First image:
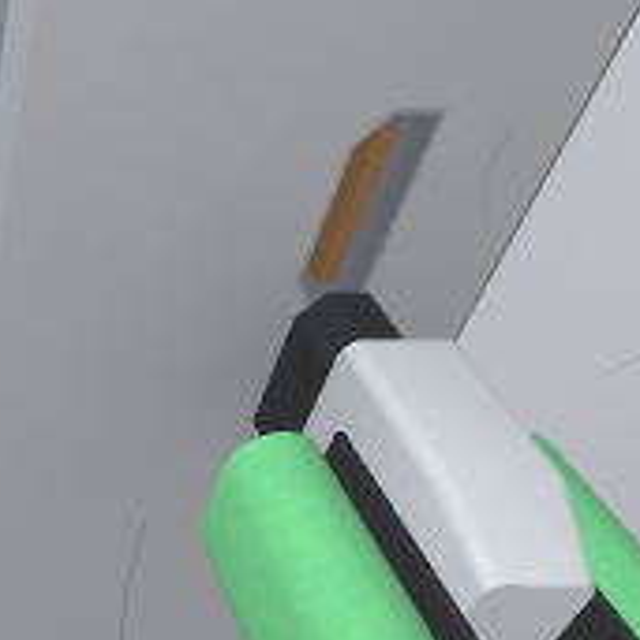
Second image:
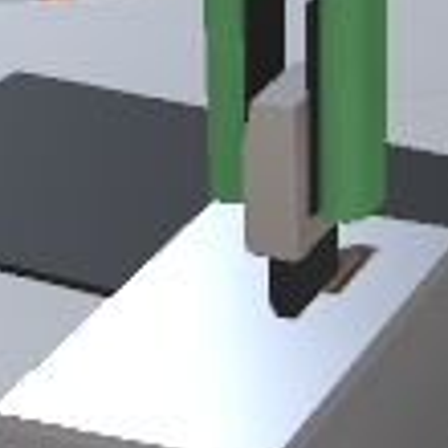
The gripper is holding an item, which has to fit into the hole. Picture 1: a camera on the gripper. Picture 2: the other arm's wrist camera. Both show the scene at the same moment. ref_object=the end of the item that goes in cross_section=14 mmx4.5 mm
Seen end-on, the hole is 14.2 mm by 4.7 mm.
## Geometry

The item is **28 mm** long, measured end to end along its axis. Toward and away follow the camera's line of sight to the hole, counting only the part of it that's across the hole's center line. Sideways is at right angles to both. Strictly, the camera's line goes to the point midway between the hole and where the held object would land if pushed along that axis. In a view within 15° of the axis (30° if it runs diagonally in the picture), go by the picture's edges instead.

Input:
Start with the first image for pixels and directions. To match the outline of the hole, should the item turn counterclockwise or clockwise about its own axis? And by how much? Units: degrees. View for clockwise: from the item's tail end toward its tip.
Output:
0 degrees

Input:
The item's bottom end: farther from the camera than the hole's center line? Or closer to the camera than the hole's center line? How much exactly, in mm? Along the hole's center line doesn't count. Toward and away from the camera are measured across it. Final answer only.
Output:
farther, 8.0 mm

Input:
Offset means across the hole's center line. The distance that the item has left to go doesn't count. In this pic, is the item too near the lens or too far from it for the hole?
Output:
Too far
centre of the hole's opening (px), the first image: (360, 216)
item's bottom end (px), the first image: (300, 369)
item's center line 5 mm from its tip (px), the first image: (324, 410)
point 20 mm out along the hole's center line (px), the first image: (502, 391)
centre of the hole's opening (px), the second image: (341, 268)
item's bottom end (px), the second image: (301, 294)
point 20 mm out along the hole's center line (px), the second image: (338, 126)
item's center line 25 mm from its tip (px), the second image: (296, 110)
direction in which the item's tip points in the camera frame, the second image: [0.03, 0.84, 0.54]
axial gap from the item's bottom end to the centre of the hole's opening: 1.8 mm
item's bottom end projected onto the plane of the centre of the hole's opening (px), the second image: (302, 306)
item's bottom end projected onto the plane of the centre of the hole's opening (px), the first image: (292, 356)

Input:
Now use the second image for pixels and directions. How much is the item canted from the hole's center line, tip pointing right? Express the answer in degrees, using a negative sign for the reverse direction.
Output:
0
